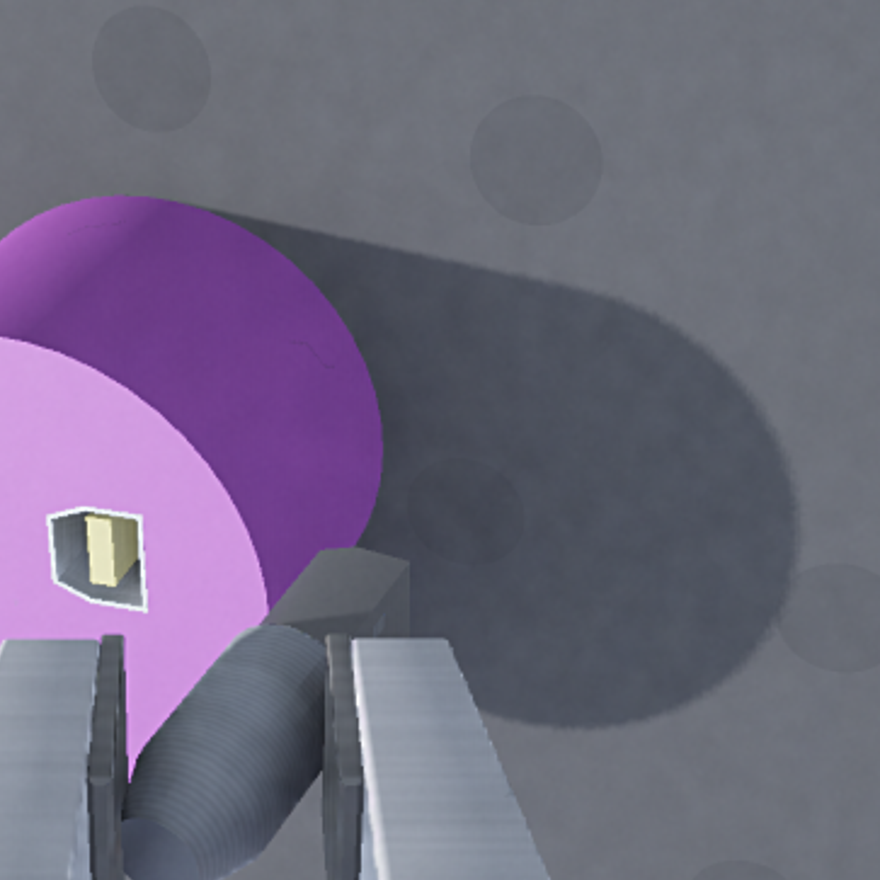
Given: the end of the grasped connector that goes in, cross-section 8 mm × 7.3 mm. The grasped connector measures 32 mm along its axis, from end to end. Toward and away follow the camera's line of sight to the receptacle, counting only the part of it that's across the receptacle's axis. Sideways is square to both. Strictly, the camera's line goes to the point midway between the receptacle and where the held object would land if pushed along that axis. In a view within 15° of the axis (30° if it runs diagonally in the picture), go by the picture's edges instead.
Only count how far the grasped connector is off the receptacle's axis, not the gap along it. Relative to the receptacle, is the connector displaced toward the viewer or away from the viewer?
Toward the viewer

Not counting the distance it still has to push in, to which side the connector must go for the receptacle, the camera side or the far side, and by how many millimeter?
To the far side, 19.1 mm.

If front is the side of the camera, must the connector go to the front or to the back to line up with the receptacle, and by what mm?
To the back, 19.1 mm.

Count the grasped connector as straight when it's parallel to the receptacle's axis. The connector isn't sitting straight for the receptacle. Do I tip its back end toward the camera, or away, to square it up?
Toward

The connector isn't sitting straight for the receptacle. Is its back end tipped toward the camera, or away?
Away

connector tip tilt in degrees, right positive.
4

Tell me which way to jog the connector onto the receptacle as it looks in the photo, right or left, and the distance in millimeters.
Left, 18.9 millimeters

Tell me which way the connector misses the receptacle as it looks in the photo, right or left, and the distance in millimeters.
Right, 18.9 millimeters
